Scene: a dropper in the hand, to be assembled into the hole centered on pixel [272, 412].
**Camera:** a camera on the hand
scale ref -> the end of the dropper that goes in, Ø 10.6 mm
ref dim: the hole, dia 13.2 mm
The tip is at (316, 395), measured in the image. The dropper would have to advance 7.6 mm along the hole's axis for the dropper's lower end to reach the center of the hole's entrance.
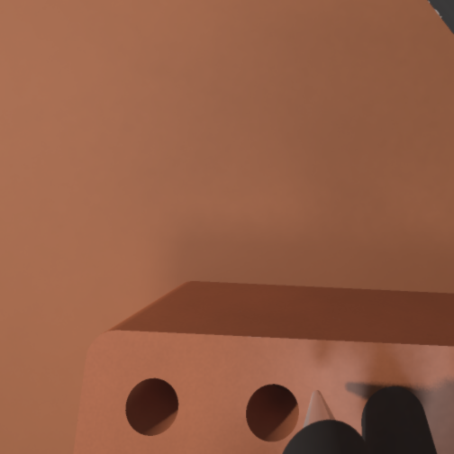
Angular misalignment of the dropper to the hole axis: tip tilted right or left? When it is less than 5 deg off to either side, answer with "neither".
left
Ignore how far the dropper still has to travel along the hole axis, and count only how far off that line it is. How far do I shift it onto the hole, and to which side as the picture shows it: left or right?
9.0 mm to the left
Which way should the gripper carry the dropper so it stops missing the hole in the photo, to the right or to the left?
It should carry it to the left.
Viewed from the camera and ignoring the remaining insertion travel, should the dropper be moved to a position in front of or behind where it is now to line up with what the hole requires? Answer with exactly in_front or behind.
behind
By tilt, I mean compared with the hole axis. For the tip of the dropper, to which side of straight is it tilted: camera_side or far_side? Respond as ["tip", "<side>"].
["tip", "far_side"]
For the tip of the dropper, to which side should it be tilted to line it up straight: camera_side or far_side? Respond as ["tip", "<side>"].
["tip", "camera_side"]
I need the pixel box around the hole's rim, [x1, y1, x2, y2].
[245, 384, 298, 441]
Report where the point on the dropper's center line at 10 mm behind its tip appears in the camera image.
(319, 423)
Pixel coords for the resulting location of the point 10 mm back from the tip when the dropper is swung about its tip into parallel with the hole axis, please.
(311, 425)
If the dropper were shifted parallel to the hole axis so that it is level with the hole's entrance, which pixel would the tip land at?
(319, 376)
